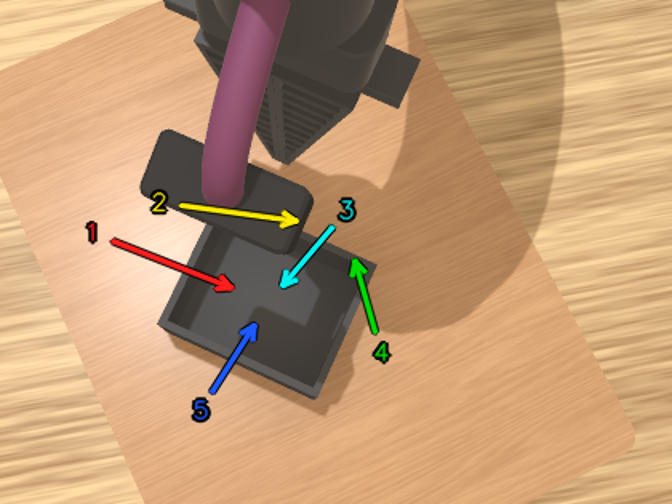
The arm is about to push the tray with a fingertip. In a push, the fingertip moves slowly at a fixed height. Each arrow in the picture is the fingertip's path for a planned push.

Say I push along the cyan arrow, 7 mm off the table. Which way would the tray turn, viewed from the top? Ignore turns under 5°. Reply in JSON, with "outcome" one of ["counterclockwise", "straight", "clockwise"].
{"outcome": "straight"}
